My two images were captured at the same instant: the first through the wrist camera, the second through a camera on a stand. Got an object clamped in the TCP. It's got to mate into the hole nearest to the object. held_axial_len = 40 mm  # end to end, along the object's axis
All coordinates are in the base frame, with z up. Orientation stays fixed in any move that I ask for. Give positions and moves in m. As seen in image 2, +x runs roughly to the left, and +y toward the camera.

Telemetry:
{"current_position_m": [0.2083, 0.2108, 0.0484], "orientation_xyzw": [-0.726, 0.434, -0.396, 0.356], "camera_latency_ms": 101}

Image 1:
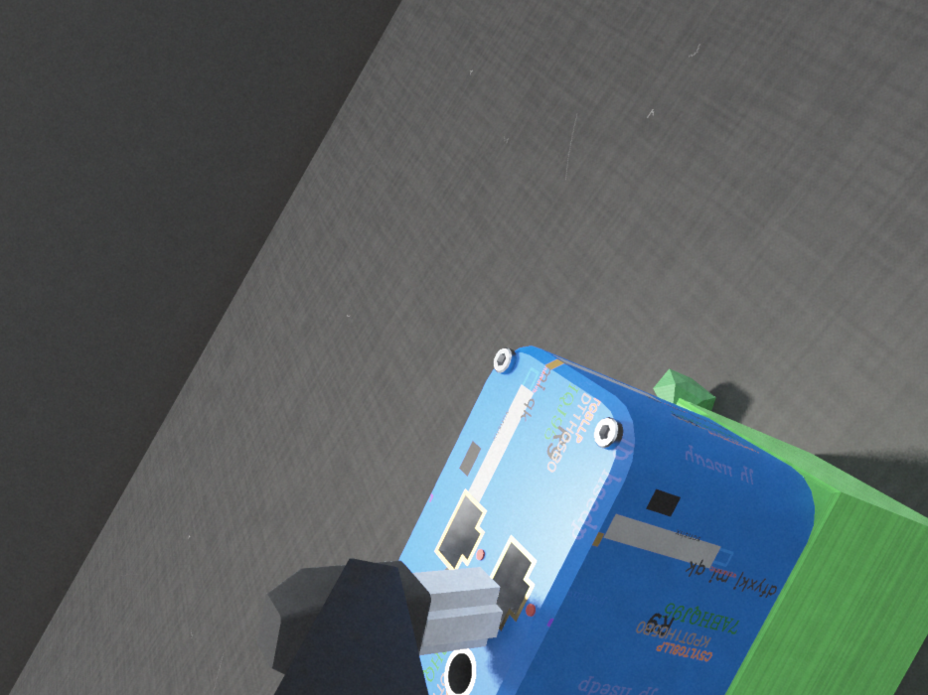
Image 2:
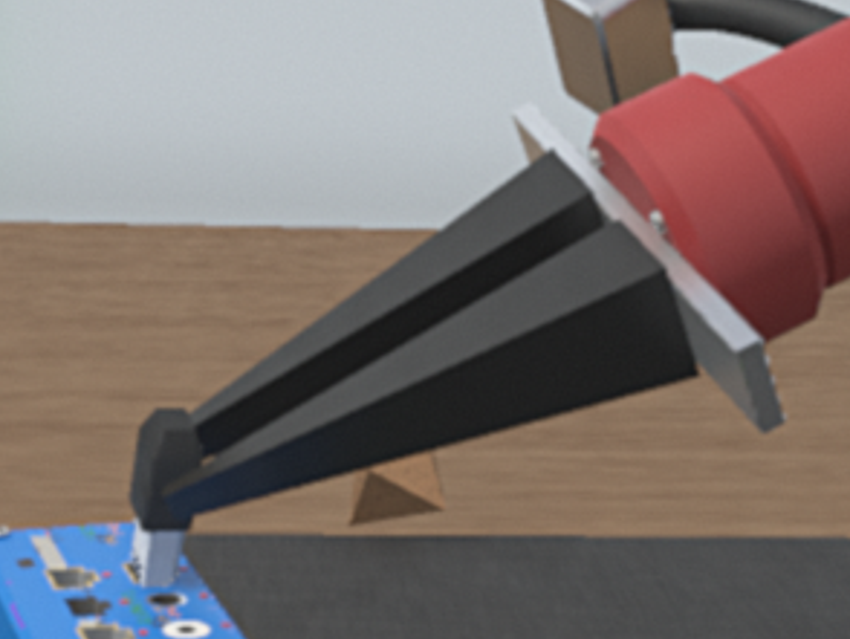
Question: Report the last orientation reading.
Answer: [-0.726, 0.434, -0.396, 0.356]

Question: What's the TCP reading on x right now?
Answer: 0.2083
